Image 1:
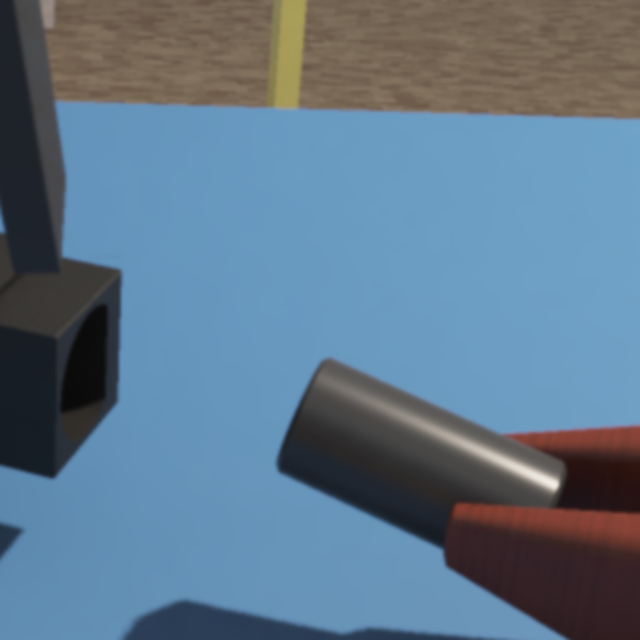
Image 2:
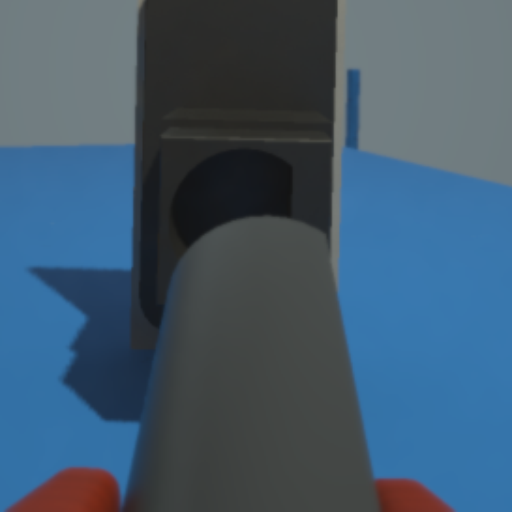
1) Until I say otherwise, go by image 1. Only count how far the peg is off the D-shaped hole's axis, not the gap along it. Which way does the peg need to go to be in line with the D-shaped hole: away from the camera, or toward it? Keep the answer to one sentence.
It needs to go toward the camera.
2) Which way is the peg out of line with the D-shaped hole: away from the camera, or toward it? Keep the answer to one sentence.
It is out of line away from the camera.
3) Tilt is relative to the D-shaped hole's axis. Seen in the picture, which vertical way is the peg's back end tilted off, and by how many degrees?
Down, 12°
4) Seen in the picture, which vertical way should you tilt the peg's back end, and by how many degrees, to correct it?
Up, 12°
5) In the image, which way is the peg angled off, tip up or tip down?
Tip up
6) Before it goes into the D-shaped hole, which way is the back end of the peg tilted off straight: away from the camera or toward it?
The back end is tilted 7° away from the camera.
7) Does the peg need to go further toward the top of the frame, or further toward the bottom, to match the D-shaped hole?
Further toward the bottom
